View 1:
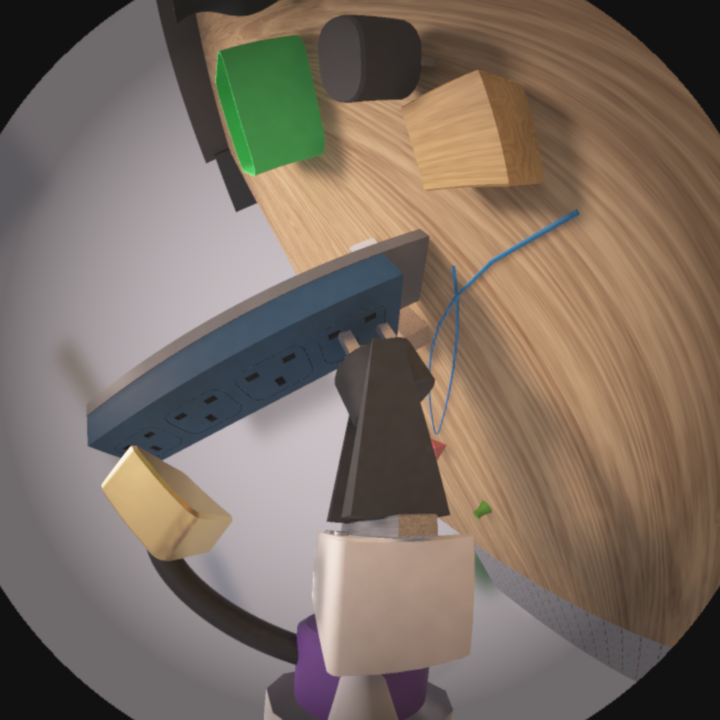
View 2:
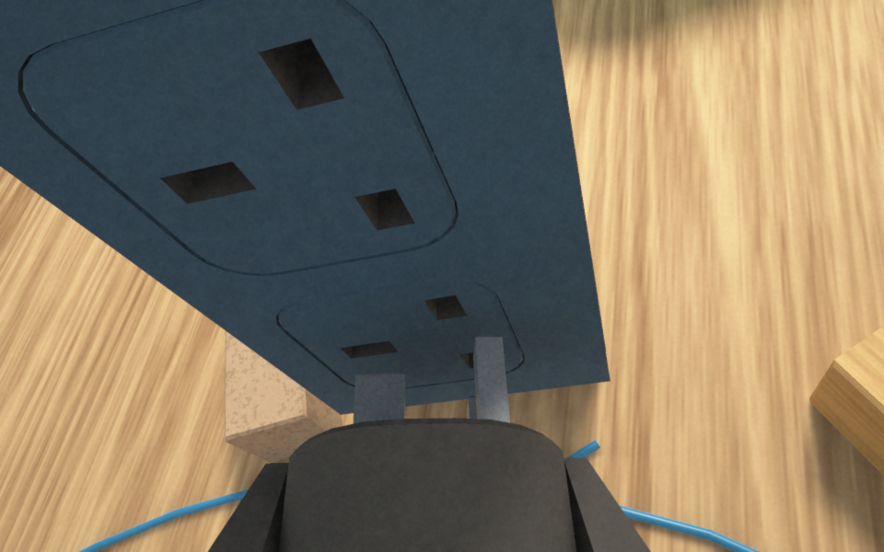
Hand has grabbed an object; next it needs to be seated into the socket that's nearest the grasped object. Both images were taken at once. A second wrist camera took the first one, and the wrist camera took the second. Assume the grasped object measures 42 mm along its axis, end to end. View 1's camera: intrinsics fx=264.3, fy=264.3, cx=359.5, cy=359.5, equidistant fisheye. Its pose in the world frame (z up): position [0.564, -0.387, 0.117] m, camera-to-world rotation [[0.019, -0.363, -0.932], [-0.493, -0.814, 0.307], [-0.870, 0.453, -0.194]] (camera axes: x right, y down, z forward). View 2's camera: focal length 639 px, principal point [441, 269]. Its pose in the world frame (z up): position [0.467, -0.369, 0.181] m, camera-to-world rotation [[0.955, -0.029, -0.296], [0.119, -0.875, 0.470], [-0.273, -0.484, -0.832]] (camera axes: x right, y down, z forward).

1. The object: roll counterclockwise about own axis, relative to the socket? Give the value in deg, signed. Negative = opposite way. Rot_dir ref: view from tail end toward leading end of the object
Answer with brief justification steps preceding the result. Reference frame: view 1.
Across its leading end, its midline runs from [335, 346] to [381, 336]
Matched to the socket, that would run from [335, 351] to [382, 331]
So it's rolled about 17° clockwise
Final answer: -17
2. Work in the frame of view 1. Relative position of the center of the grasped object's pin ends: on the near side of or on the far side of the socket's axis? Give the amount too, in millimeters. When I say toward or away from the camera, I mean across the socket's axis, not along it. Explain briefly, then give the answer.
View 1: leading end at [359, 341], socket at [354, 335]
View 2: leading end at [425, 376], socket at [410, 344]
Let g be the gap along the axis, d the offset away from view 1's camera, and s the offset to the right in view 1
s ≈ 0.7 mm
In view 1 it looks 4.0 mm out along the axis: 0.85 g + 0.53 d = 4.0
In view 2 it looks 2.6 mm across the axis (right is positive): -0.84 d + 0.54 s = 2.6
Solving: g = 6.4 mm, d = -2.6 mm
Final answer: 2.6 mm to the near side
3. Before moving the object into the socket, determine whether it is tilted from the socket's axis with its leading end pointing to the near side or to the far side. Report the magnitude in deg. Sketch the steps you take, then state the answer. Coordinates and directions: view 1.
If it were straight, the object would be seen about 60° from end-on
It's seen about 58° from end-on
Its tail end leans 60 - 58 = 2° to the near side, so its leading end points to the far side
Final answer: 2° to the far side
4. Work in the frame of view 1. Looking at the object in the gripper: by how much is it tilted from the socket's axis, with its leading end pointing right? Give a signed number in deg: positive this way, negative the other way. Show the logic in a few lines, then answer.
Leading end at [359, 341]
10 mm back along its center line: [367, 355]
If it were straight, that would be at [368, 354]
The difference has a component of 1.2 px left
At about 1.88 px/mm, that's 1.2 / 1.88 = 0.6 mm
Its tail end leans asin(0.6 / 10) = 3° that way, so its leading end points right
Final answer: 3
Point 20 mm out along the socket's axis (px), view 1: [372, 362]
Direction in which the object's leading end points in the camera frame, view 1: [-0.42, -0.77, 0.47]
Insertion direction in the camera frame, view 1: [-0.49, -0.75, 0.45]
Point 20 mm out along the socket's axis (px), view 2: [410, 460]
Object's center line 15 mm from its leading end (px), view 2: [426, 465]
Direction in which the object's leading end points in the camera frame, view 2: [-0.03, -0.82, 0.57]
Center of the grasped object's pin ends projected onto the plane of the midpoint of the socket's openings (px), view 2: [425, 341]
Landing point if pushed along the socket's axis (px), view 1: [353, 333]
